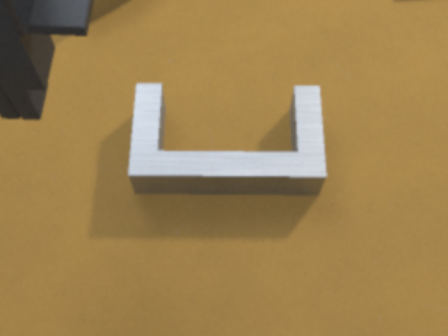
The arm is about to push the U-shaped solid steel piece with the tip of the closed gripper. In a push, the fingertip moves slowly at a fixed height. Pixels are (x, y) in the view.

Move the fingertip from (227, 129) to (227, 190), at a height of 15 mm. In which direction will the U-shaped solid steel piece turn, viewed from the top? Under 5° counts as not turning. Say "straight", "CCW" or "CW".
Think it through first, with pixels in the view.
In the view, it goes mostly down.
The center of mass is at (227, 152).
The push's line passes through the center of mass.
Pushing down, through the center of mass, slides it with almost no turn.
Answer: straight
